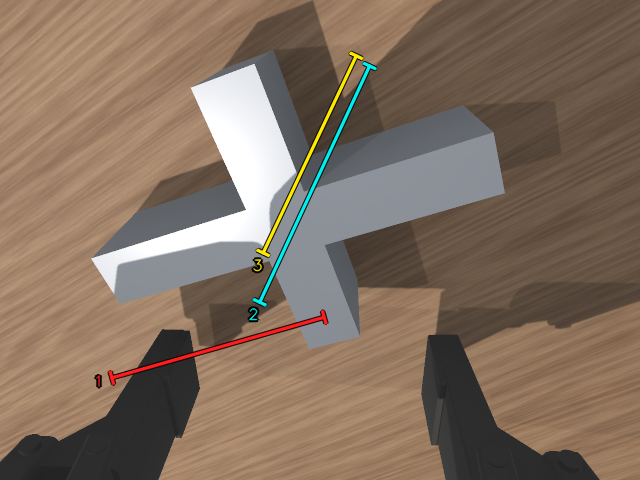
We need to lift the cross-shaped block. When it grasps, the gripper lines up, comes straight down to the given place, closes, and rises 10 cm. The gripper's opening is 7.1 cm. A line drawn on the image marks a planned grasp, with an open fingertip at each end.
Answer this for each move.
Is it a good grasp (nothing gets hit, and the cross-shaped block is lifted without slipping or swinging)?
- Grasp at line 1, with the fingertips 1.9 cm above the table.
No.
